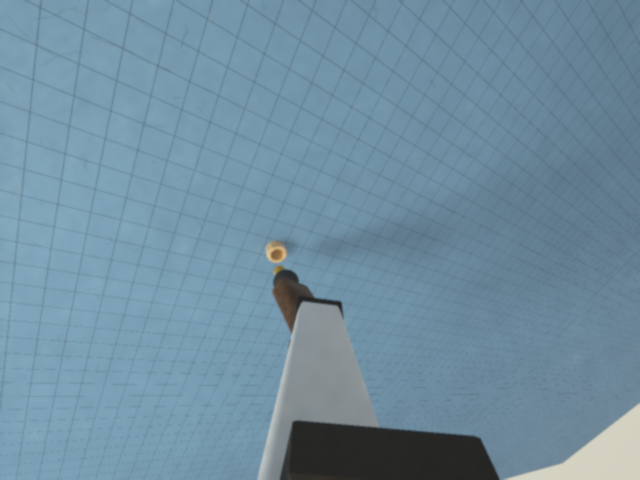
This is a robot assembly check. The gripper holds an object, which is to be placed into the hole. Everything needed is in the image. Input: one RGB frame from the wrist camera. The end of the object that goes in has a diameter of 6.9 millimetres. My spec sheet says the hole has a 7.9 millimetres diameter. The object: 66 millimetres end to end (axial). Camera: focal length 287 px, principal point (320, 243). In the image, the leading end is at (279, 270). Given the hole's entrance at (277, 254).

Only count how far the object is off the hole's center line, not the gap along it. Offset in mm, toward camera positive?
-2.5 mm

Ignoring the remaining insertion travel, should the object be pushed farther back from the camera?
No.
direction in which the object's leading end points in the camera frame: [-0.41, -0.45, 0.80]

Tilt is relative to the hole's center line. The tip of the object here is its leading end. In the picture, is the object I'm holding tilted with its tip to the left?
Yes

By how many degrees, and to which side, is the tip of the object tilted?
6° to the left
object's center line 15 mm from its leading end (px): (287, 284)
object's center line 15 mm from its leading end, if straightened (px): (284, 286)
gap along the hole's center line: 11.7 mm
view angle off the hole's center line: 34°
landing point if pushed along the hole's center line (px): (275, 259)

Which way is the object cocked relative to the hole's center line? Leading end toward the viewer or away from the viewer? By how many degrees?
1° away

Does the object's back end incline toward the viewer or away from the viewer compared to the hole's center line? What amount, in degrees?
1° toward
